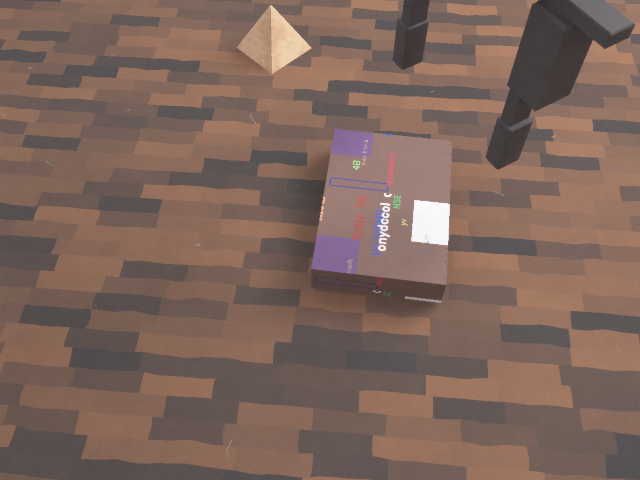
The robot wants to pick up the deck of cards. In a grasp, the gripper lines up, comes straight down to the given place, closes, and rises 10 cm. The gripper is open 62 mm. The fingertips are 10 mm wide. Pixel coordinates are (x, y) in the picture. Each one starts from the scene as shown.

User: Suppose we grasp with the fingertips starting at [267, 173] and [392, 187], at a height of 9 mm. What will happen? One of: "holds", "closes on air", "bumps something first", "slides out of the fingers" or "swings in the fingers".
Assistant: bumps something first

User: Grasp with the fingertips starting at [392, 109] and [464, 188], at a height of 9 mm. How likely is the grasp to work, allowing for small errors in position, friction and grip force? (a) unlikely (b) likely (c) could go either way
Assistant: a
